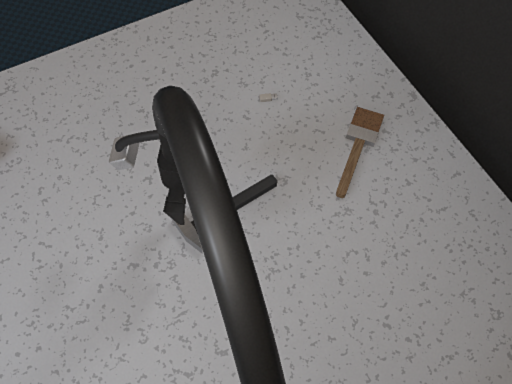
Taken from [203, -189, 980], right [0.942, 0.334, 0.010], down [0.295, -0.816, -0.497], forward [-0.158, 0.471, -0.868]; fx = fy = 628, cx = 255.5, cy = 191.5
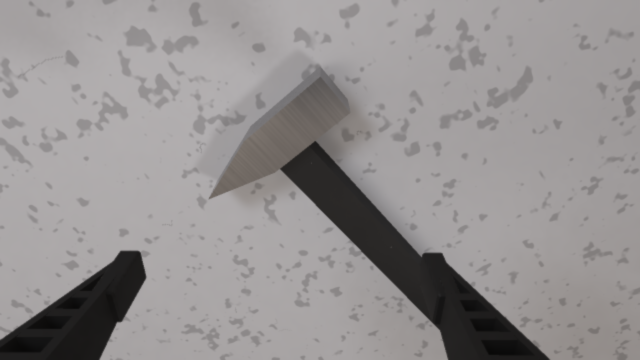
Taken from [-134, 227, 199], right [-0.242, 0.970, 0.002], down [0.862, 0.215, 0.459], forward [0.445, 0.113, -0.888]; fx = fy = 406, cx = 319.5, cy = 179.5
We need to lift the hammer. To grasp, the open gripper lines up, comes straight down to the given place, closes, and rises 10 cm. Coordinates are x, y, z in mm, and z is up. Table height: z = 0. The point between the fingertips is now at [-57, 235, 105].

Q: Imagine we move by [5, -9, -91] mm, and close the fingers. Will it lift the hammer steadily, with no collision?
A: Yes

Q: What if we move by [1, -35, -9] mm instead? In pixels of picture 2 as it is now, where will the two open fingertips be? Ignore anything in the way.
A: [38, 225] and [303, 227]

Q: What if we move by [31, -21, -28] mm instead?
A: [113, 268] and [323, 270]

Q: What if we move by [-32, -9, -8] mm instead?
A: [127, 147] and [424, 149]

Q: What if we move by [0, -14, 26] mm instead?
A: [41, 324] and [388, 327]

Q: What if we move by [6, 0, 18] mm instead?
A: [116, 326] and [427, 327]

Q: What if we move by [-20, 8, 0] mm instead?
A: [177, 213] and [472, 215]
